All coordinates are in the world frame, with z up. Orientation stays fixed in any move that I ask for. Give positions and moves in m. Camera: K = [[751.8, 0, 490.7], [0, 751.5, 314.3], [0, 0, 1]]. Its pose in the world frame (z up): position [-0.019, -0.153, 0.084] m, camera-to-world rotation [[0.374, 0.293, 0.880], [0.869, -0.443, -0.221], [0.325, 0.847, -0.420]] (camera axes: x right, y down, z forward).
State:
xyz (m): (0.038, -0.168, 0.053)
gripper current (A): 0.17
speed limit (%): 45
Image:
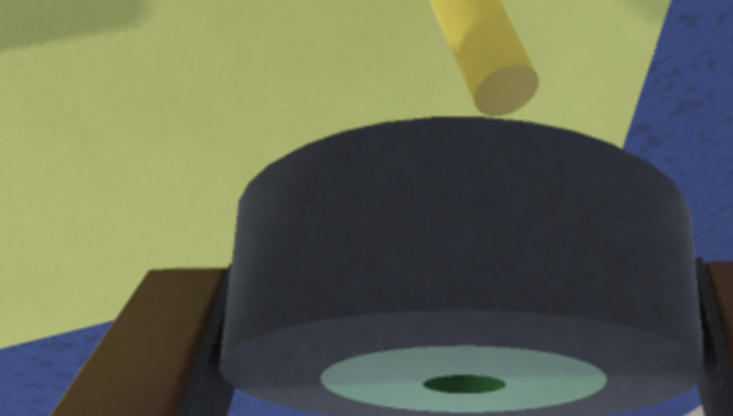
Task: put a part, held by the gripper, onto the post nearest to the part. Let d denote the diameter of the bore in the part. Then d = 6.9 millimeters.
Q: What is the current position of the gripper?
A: (0.038, -0.168, 0.053)
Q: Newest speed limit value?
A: 45%
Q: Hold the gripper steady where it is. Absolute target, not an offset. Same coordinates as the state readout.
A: (0.038, -0.168, 0.053)
